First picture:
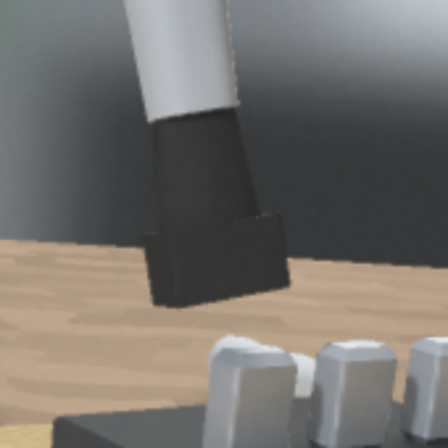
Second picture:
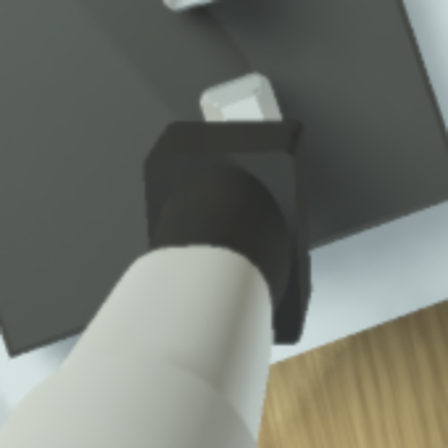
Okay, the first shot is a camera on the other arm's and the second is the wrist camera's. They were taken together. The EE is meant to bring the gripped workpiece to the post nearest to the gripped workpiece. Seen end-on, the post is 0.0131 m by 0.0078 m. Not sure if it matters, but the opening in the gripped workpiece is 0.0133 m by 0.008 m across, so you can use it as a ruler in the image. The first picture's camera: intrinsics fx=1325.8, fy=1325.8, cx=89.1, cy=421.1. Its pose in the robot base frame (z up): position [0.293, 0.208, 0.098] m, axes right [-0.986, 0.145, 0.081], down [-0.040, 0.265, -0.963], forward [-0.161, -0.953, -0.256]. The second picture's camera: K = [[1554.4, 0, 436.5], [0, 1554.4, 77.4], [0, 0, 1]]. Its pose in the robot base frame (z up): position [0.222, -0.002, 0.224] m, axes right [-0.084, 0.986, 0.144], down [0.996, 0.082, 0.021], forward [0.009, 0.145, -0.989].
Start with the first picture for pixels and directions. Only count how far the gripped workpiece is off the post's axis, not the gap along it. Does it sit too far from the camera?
No.
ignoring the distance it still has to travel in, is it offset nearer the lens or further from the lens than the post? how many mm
nearer the lens, 0.9 mm
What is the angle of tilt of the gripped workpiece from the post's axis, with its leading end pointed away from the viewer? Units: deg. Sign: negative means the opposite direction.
-3.4
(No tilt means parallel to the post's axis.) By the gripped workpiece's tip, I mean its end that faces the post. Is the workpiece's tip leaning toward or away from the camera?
It's leaning toward the camera.
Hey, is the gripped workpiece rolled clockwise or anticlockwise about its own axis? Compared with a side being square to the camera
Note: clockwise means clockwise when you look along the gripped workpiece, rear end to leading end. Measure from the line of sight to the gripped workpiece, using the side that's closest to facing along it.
anticlockwise
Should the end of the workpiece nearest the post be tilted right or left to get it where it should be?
left
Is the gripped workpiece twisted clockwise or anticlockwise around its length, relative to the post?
clockwise
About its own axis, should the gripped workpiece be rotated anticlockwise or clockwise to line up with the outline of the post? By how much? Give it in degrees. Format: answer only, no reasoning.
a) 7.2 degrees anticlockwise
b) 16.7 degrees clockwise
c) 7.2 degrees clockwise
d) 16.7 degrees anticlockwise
d
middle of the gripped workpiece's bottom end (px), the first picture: [220, 297]
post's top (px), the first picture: [256, 349]
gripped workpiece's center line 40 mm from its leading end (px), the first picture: [182, 44]
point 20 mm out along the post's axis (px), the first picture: [270, 226]
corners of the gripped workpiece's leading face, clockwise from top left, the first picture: [151, 306], [259, 285], [293, 287], [178, 309]
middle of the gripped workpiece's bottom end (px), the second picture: [239, 211]
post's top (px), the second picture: [252, 142]
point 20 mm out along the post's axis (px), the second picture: [257, 155]
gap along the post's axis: 8.1 mm
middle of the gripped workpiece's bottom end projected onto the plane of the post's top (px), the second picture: [238, 203]
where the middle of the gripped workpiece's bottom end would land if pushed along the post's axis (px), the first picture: [215, 346]
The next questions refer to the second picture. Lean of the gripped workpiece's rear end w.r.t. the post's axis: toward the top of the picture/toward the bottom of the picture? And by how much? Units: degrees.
down, 12.6 degrees
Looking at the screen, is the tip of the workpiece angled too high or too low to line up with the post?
Too high
